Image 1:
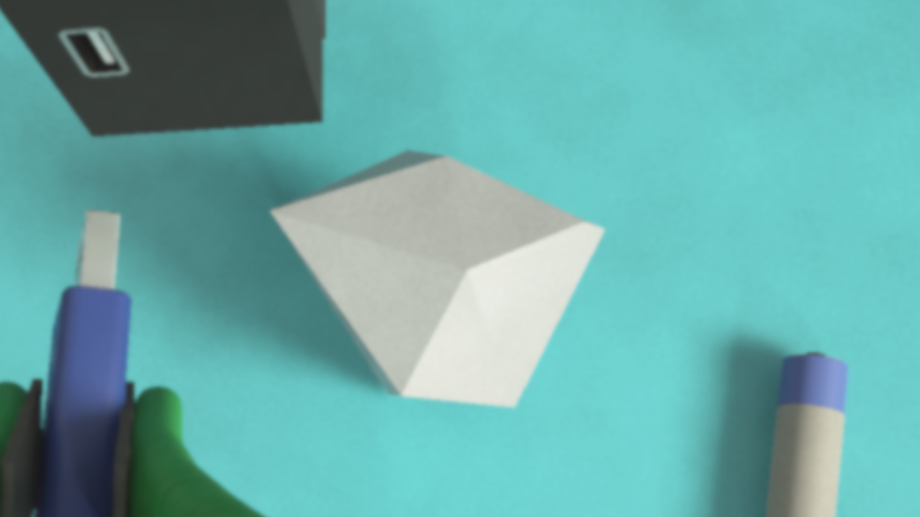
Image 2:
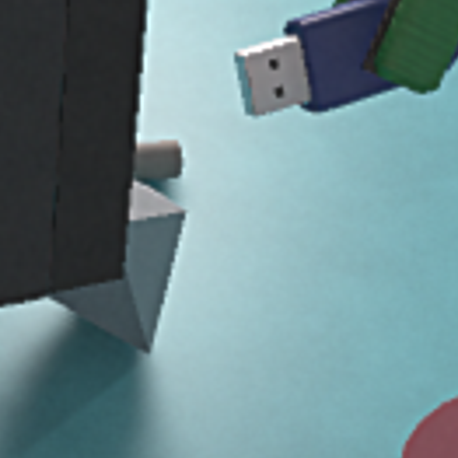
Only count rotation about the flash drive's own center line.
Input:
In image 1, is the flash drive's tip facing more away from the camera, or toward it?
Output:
away

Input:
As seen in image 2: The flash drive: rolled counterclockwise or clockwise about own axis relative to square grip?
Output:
counterclockwise

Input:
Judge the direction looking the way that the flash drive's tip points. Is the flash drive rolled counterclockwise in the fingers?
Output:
no

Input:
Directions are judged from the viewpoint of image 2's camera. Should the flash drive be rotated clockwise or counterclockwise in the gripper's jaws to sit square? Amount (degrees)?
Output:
clockwise, 9.1°
